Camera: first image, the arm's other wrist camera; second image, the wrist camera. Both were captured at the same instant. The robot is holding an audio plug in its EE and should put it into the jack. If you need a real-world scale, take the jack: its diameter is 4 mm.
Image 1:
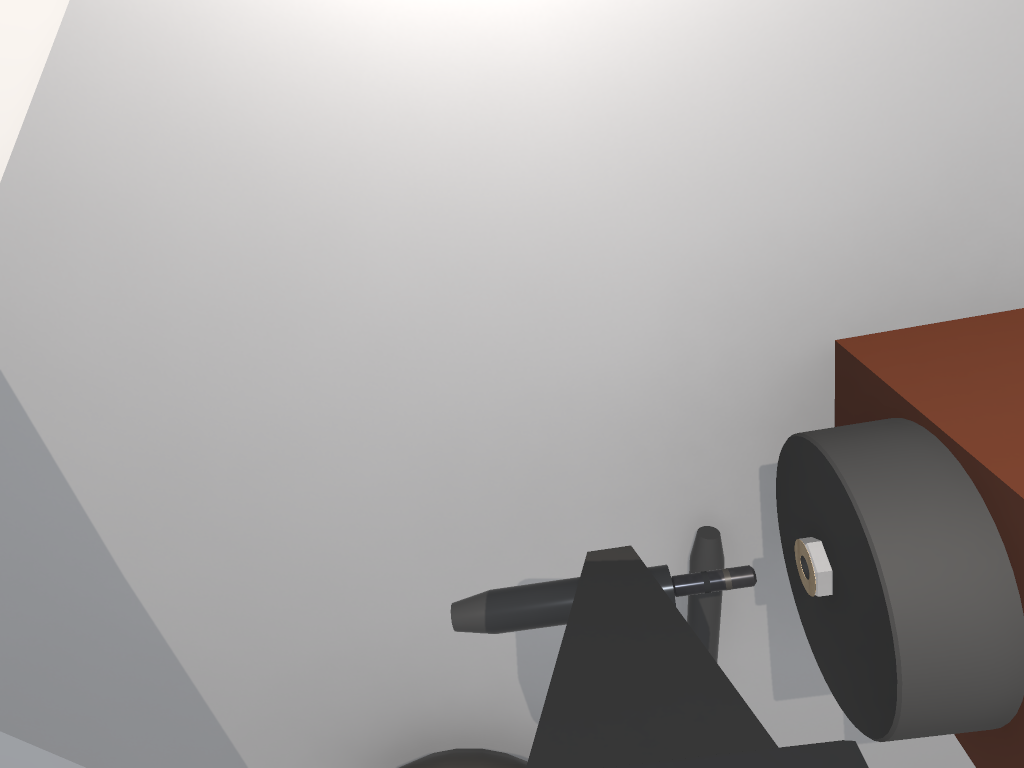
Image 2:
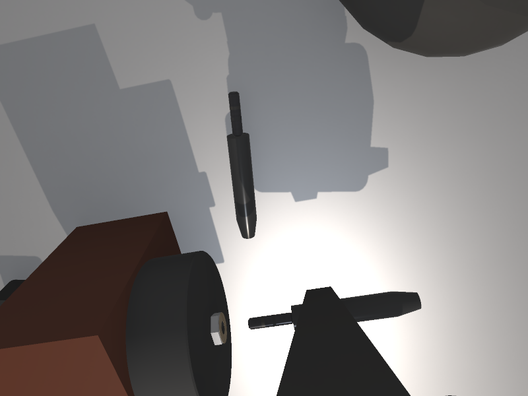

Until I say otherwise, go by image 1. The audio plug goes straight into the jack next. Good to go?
Yes. It's lined up and straight, so push it straight in.
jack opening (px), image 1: [805, 567]
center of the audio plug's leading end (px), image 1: [754, 575]
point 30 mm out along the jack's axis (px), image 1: [626, 592]
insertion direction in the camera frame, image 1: [0.98, -0.17, -0.10]
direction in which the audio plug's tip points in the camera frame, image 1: [0.98, -0.17, -0.09]
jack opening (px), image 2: [222, 327]
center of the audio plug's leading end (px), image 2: [248, 324]
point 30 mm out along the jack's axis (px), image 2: [317, 314]
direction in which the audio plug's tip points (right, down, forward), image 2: [-0.98, 0.17, 0.10]
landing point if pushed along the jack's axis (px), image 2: [222, 327]
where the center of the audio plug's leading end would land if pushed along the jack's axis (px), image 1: [805, 568]
